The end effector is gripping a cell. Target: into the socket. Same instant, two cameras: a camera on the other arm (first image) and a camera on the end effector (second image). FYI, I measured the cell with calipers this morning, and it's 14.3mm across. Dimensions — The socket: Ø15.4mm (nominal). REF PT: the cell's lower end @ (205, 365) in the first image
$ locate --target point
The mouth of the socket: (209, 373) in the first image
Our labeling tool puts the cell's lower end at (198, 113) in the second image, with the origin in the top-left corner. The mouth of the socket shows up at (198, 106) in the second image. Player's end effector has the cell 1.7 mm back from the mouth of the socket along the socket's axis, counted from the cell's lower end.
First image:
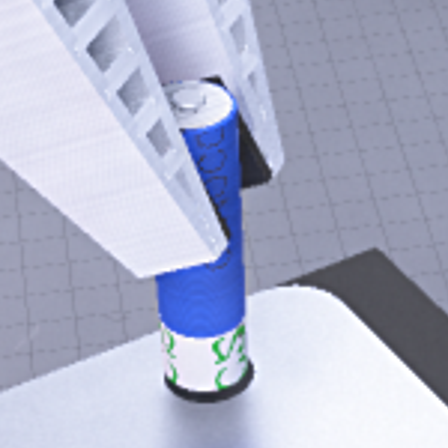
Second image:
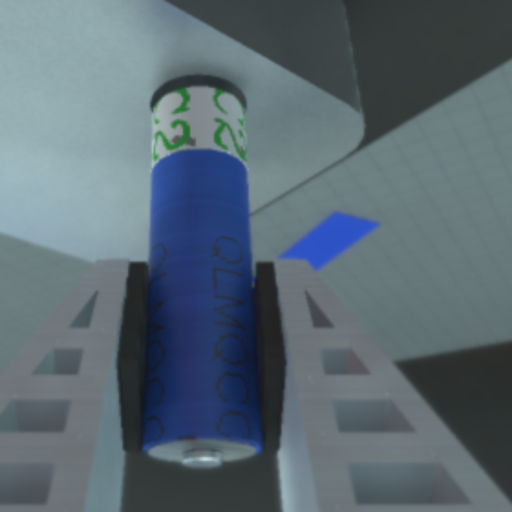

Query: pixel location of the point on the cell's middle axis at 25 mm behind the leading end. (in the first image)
(198, 242)

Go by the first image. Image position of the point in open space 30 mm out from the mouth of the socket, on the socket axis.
(192, 225)

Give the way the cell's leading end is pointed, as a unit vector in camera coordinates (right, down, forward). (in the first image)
[-0.03, 0.67, 0.74]

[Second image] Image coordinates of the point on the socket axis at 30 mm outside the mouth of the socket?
(198, 280)

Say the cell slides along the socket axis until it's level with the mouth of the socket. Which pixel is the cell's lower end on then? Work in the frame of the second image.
(198, 104)

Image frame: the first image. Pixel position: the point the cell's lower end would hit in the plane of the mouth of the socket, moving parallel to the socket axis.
(206, 372)

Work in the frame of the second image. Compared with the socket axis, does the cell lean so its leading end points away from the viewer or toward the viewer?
toward

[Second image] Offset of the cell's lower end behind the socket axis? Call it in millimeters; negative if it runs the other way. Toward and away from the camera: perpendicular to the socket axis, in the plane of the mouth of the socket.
0
